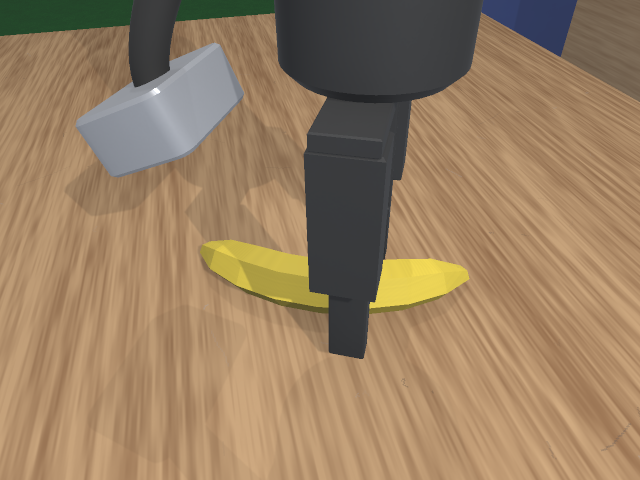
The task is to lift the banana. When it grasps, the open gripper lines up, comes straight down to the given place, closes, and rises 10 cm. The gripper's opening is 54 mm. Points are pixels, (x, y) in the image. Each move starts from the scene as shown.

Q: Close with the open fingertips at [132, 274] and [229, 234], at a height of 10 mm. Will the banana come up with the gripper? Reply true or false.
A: false

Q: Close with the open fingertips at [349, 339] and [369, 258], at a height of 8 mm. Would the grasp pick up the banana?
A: Yes

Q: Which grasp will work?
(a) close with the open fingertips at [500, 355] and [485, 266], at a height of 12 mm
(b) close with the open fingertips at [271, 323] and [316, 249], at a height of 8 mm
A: (b)

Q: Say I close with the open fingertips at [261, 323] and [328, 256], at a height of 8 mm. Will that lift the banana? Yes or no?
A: Yes

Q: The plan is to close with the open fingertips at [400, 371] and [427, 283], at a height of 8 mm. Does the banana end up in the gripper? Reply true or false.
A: false

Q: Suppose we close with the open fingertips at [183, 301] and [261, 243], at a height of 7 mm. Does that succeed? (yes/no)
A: yes

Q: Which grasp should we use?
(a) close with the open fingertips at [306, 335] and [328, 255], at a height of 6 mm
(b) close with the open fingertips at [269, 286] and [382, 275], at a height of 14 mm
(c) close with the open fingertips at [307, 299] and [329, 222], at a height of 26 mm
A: (a)
